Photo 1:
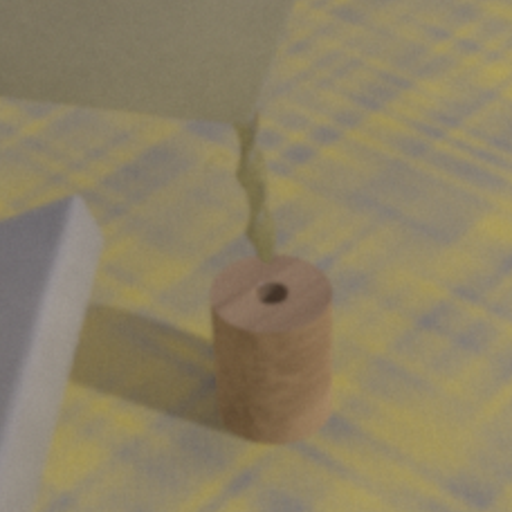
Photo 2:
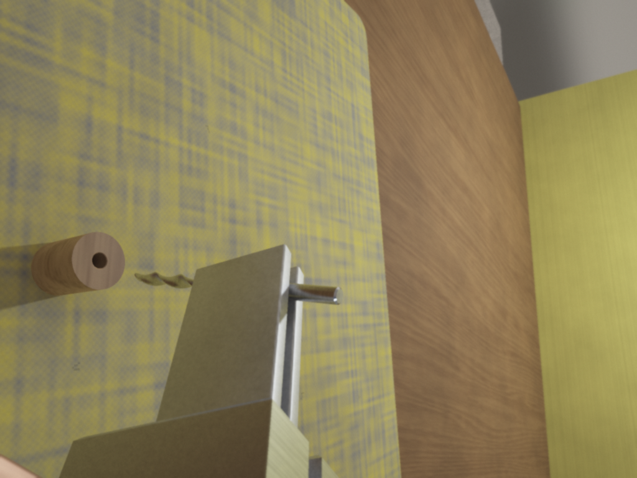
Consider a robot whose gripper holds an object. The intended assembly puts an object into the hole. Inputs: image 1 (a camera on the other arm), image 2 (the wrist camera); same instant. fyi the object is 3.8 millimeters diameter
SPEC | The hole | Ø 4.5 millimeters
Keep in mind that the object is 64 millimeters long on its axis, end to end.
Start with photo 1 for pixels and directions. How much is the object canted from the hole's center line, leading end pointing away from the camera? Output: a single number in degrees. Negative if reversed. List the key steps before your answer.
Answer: If it were straight, the object would be seen about 52° from end-on
It's seen about 44° from end-on
Its tail end leans 52 - 44 = 8° towards the camera, so its leading end points away from the camera
So: 8
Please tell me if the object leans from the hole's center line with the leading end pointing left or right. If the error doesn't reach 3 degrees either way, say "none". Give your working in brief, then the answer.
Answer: Leading end at (264, 253)
10 mm back along its center line: (255, 196)
If it were straight, that would be at (261, 187)
The difference has a component of 6.6 px left
At about 8.33 px/mm, that's 6.6 / 8.33 = 0.8 mm
Its tail end leans asin(0.8 / 10) = 5° that way, so its leading end points right
So: right
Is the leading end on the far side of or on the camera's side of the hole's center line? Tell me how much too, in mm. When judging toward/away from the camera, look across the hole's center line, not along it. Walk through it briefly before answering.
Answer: Photo 1: leading end at (264, 253), hole at (271, 292)
Photo 2: leading end at (139, 277), hole at (99, 260)
Let g be the gap along the axis, d the offset away from photo 1's camera, and s the offset to the right in photo 1
s ≈ -0.7 mm
In photo 1 it looks 4.8 mm out along the axis: 0.77 g + 0.64 d = 4.8
In photo 2 it looks 6.6 mm across the axis (down is positive): -0.89 d - 0.46 s = 6.6
Solving: g = 12.1 mm, d = -7.1 mm
So: 7.1 mm to the camera's side
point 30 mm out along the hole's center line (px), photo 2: (171, 246)
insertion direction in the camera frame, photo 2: [-0.84, 0.14, 0.53]
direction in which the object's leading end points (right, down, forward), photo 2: [-0.85, -0.02, 0.52]
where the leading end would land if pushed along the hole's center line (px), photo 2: (112, 281)
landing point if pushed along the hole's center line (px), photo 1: (266, 327)
